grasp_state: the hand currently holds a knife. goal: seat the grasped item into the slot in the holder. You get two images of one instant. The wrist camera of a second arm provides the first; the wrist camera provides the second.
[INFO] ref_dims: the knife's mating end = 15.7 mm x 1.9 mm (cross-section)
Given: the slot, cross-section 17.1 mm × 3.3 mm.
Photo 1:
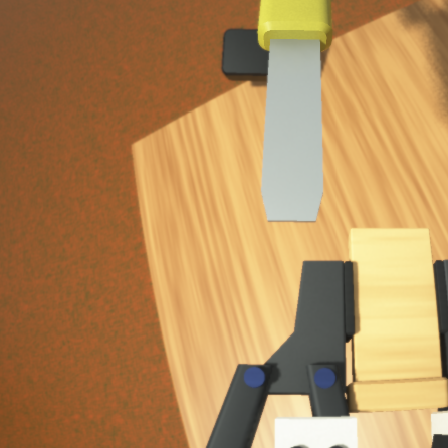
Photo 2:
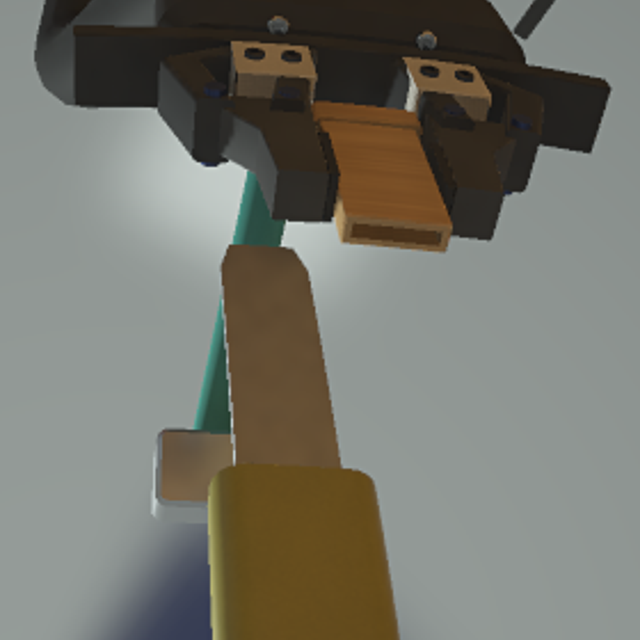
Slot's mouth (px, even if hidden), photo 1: x=388, y=232
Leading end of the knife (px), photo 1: x=291, y=221
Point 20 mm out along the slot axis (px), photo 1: x=382, y=165
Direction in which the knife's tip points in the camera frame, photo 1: [0.00, 0.88, -0.48]
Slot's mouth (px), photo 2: x=396, y=234
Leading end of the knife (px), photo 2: x=260, y=247
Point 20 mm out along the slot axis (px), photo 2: x=415, y=298
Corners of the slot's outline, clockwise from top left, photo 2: x=352, y=223, x=443, y=232, x=439, y=246, x=350, y=237
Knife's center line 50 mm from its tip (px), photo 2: x=284, y=432
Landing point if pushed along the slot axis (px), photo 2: x=260, y=245
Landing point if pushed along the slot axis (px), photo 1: x=291, y=224

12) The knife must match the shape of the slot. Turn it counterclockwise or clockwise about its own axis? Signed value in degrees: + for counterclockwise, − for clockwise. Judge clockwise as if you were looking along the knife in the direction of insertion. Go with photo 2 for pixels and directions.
0

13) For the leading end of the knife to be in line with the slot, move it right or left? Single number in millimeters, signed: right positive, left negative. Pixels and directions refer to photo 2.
25.1

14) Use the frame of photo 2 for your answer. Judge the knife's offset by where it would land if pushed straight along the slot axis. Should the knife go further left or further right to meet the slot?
right

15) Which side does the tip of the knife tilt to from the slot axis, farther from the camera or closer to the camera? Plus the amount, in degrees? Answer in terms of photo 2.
0°
